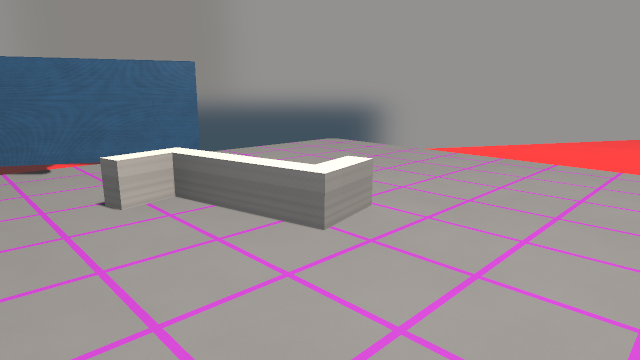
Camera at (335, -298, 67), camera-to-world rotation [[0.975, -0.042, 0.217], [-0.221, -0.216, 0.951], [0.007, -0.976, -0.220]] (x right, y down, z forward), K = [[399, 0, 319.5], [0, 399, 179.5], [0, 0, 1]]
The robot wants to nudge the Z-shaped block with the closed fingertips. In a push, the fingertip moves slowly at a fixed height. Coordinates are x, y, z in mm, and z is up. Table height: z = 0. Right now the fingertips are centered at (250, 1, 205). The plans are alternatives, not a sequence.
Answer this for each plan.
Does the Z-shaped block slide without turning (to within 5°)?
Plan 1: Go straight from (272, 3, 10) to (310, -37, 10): Yes
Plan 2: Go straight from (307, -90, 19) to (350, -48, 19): No
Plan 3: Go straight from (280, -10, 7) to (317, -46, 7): Yes
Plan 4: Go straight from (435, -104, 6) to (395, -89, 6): Yes
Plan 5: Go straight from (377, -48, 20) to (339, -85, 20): No
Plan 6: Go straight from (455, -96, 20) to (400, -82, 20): Yes
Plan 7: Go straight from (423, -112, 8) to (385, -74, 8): No
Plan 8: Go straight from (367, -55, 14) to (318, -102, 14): No
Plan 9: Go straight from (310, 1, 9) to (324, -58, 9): No
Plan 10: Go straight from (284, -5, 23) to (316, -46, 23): Yes
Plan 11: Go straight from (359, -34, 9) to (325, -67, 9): No
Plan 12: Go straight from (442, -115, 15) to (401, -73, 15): No
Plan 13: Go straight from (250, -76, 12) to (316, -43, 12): No
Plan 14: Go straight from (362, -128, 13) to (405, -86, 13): No
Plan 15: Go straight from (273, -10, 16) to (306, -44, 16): Yes
